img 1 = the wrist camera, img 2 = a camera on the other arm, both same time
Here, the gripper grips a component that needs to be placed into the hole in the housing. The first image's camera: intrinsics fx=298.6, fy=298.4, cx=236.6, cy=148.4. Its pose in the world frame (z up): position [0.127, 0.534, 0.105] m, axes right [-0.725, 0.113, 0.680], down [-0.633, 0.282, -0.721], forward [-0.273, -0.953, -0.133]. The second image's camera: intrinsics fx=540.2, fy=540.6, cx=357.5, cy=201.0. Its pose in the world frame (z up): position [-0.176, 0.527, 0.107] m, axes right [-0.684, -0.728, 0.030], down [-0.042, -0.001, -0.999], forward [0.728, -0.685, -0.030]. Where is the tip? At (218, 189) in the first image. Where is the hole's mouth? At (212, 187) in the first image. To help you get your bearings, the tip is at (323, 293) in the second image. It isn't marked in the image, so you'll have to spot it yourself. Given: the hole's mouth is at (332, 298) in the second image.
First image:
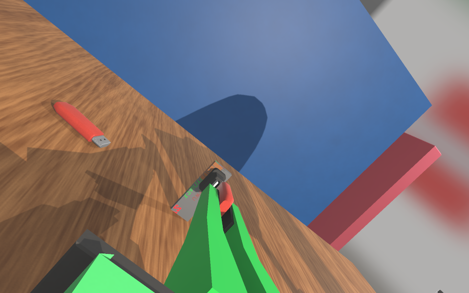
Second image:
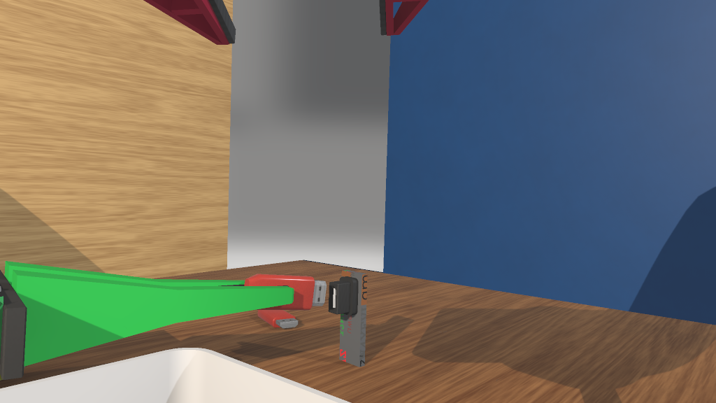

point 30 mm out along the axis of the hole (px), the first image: (214, 206)
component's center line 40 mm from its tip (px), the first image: (220, 206)
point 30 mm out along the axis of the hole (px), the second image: (290, 304)
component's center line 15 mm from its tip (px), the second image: (300, 292)
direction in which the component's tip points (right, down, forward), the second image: [0.81, 0.12, 0.58]
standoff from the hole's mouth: 8.4 mm
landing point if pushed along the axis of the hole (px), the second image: (335, 291)
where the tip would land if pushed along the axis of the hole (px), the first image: (218, 185)
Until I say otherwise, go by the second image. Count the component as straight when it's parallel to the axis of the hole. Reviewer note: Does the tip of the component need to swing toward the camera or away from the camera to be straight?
The tip needs to swing 6° away from the camera.
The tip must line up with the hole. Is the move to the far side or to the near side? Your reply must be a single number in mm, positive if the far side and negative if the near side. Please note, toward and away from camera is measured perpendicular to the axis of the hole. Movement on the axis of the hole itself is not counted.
2.6
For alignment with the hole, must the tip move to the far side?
yes
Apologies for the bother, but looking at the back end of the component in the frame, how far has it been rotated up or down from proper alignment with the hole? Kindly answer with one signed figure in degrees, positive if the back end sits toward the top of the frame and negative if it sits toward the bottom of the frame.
+8°
